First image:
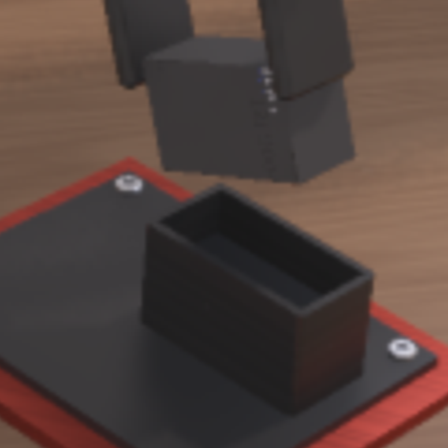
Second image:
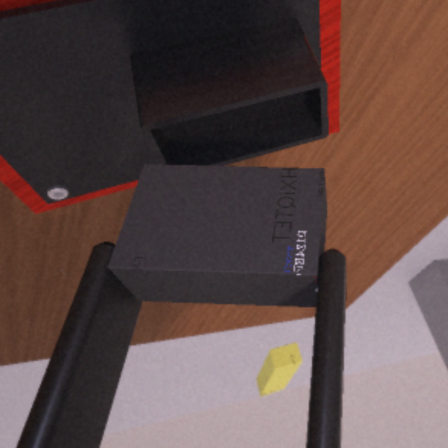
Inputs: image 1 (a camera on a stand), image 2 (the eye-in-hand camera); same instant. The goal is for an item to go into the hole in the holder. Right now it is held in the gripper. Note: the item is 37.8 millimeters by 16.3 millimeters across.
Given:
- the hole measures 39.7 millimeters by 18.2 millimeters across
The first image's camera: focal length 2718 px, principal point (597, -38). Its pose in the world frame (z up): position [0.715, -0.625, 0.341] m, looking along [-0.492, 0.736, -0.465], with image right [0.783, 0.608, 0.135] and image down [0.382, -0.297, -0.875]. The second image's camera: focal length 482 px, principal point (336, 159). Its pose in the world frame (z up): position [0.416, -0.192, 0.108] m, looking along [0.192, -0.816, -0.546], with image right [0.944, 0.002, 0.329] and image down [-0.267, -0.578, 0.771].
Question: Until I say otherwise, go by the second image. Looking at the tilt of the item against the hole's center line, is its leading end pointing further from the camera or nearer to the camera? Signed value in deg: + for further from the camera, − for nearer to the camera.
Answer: 2
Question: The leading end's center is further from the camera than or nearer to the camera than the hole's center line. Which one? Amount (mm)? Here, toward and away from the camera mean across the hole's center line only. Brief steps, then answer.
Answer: The second image: leading end at (240, 187), hole at (244, 132)
The first image: leading end at (258, 164), hole at (260, 247)
Let g be the gap along the axis, d the offset away from the second image's camera, and s the offset to the right in the second image
s ≈ -4.2 mm
In the second image it looks 11.4 mm out along the axis: 0.77 g + 0.64 d + 0.01 s = 11.4
In the first image it looks 16.1 mm out along the axis: 0.82 g - 0.43 d - 0.37 s = 16.1
Solving: g = 16.6 mm, d = -2.1 mm
So: Nearer, 2.1 mm
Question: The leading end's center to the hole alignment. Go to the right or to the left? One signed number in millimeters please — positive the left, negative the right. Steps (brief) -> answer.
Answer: Leading end at (240, 187), hole at (244, 132)
Gap along the axis ≈ 16.6 mm
Pushed straight in, it lands at (225, 131)
Its miss has a component of 17.7 px to the left
Scale that way ≈ 4.2 px/mm
Offset = 17.7 / 4.2 = 4.2 mm
So: -4.2
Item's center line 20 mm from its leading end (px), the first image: (240, 67)
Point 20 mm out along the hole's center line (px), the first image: (268, 162)
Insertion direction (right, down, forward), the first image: [-0.13, 0.88, 0.46]
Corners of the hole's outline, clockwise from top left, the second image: (149, 130), (320, 87), (322, 134), (172, 175)
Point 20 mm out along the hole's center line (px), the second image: (264, 199)
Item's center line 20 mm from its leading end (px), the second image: (224, 272)
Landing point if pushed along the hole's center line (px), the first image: (251, 234)
